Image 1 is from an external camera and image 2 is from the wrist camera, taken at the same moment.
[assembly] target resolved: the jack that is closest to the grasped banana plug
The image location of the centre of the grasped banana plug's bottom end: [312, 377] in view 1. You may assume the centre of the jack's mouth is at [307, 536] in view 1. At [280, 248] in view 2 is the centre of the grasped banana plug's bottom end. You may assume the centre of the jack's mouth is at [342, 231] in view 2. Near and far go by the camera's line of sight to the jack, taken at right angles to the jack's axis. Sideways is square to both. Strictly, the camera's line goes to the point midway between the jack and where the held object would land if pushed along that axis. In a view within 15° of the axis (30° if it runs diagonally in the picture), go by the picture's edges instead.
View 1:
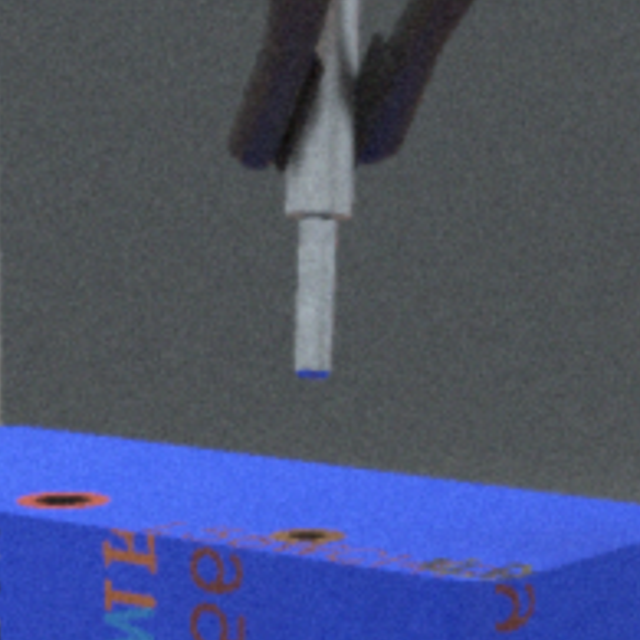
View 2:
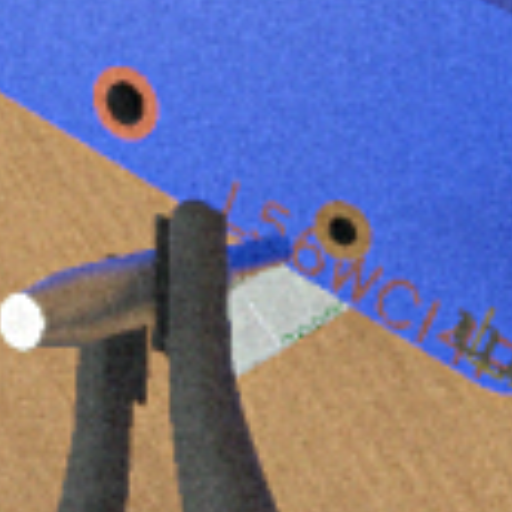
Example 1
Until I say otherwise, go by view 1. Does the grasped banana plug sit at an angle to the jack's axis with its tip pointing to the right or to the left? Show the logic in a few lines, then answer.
Tip at [312, 377]
30 mm back along its center line: [322, 110]
If it were straight, that would be at [309, 106]
The difference has a component of 13.1 px to the right
At about 9.06 px/mm, that's 13.1 / 9.06 = 1.4 mm
Its rear end leans asin(1.4 / 30) = 3° that way, so its tip points to the left
Final answer: Left
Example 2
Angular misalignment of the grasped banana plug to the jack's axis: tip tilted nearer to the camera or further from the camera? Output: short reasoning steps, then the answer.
If it were straight, the grasped banana plug would be seen about 82° from end-on
It's seen about 96° from end-on
Its rear end leans 96 - 82 = 14° further from the camera, so its tip points nearer to the camera
Final answer: Nearer
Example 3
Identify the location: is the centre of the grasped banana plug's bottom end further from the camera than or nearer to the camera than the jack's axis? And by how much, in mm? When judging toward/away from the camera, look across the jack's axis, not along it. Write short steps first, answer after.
View 1: tip at [312, 377], jack at [307, 536]
View 2: tip at [280, 248], jack at [342, 231]
Let g be the gap along the axis, d the offset away from view 1's camera, and s the offset to the right in view 1
s ≈ 0.7 mm
In view 1 it looks 17.5 mm out along the axis: 0.98 g + 0.19 d = 17.5
In view 2 it looks -3.3 mm across the axis (down is positive): -0.87 d + 0.5 s = -3.3
Solving: g = 17.0 mm, d = 4.2 mm
Final answer: 4.2 mm further
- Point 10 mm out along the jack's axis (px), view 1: [306, 446]
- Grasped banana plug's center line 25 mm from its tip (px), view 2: [170, 279]
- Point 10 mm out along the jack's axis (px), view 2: [309, 259]
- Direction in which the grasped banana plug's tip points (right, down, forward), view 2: [0.53, -0.02, 0.85]
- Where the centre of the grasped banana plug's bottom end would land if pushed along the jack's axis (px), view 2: [338, 201]
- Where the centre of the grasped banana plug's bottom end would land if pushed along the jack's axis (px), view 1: [314, 528]
